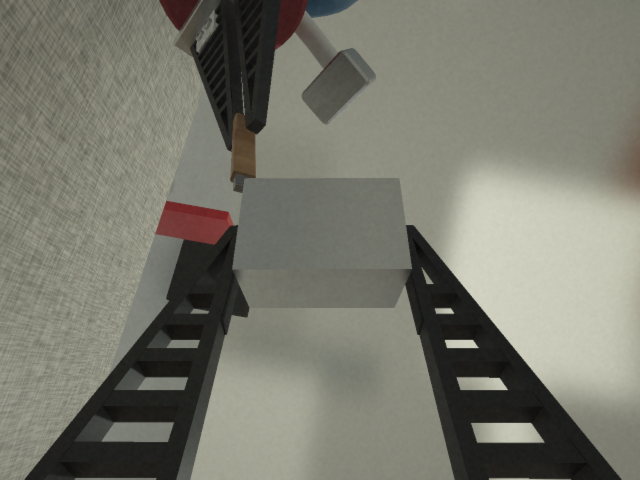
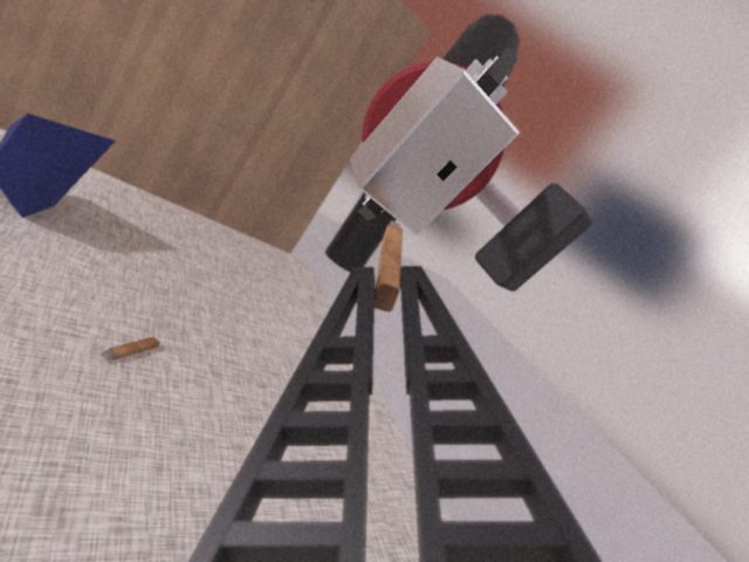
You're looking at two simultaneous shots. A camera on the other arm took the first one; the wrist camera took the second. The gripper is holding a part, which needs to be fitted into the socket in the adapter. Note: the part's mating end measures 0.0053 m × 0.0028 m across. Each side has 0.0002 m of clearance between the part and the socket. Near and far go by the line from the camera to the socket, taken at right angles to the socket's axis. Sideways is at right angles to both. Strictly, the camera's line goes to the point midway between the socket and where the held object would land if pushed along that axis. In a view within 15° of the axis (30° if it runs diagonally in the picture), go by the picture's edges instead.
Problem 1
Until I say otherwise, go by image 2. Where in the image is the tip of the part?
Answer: (392, 229)
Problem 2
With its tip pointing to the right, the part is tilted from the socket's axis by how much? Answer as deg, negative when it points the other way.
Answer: +10
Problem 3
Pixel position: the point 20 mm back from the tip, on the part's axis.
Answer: (389, 260)
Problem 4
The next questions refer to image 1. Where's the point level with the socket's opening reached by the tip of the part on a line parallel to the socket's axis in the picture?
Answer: (241, 196)
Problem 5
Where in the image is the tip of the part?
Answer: (242, 189)
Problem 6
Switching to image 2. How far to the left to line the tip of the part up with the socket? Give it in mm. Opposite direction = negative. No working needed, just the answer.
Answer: -22.5
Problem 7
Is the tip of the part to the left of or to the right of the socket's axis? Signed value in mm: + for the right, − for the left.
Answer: -22.5
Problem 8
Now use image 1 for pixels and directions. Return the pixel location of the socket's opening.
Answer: (320, 195)
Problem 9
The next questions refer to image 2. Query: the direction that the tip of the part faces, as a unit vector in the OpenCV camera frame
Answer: [0.08, -0.52, 0.85]
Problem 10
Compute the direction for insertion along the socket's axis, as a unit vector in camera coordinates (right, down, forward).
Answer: [-0.14, -0.54, 0.83]
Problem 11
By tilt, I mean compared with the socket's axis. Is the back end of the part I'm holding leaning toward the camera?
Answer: Yes.
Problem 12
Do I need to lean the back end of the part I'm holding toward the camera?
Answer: No.
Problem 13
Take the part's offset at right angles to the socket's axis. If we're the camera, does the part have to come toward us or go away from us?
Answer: toward us
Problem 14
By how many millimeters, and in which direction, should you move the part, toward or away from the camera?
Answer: 6.3 mm toward the camera
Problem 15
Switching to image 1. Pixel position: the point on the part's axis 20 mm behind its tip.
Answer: (243, 150)
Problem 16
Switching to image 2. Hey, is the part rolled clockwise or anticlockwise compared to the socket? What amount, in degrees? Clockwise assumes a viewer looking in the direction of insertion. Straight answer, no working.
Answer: Anticlockwise, 26°
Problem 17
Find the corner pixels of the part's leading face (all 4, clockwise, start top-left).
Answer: (391, 220), (400, 223), (394, 238), (385, 235)
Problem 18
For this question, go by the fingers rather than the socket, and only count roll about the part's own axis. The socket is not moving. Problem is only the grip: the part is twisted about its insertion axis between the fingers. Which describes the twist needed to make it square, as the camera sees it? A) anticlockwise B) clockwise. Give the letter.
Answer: A
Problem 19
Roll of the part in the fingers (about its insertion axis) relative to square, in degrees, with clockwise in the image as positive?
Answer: 18°
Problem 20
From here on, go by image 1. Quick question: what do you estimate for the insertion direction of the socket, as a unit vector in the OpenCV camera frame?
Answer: [0.00, 0.86, -0.52]
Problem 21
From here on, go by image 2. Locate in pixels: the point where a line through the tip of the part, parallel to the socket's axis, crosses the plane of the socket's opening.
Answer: (391, 225)
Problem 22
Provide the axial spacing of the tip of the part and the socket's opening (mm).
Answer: 2.7 mm
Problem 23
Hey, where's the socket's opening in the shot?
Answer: (446, 170)
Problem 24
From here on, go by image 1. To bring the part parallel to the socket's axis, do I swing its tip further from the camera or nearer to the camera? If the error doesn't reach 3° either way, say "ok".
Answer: Further
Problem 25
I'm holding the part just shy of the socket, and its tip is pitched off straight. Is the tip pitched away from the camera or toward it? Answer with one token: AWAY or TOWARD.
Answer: TOWARD
